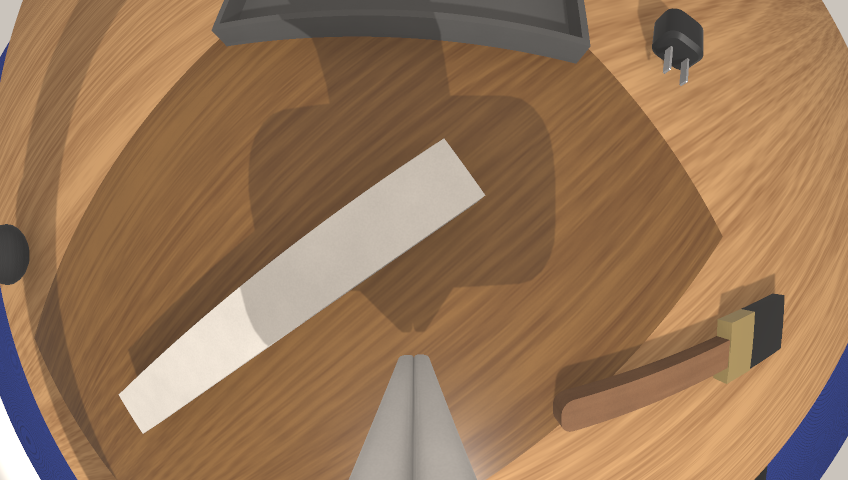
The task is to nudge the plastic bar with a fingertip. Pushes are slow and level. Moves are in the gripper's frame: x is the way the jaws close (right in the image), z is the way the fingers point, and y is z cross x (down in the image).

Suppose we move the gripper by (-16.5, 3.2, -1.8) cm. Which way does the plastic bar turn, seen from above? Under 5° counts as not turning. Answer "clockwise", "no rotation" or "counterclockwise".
clockwise

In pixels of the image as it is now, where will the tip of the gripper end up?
(139, 397)

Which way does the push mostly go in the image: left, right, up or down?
left
